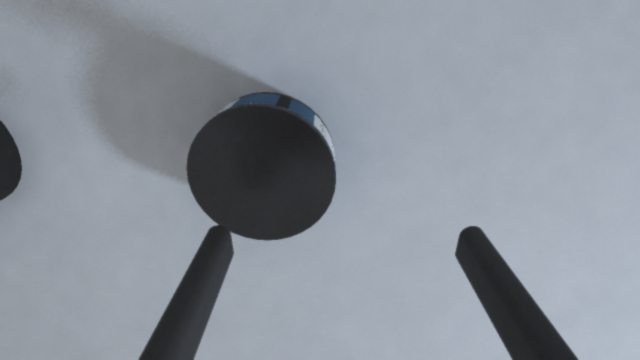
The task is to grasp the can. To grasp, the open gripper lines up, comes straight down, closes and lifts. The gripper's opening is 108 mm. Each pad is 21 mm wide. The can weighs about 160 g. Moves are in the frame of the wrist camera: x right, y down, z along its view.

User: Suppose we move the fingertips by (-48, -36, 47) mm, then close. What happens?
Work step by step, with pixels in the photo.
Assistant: Open fingertips: (176, 170) and (348, 170)
Their height above the table: 16 mm
Way in: clear.
The fingers overlap it by 19 mm from their tips.
Width at the pads: 84 mm
Once gripped, the pads press on it head-on.
Weight: about 160 g
Center of mass: (266, 167), 3 mm horizontally from the middle of where it's gripped
The pads can hold that.
Answer: It's held firmly, and lifts cleanly.

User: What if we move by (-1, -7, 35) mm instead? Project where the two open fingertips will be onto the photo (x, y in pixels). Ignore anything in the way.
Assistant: (246, 218) and (429, 218)

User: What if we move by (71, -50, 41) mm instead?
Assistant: (366, 147) and (543, 147)
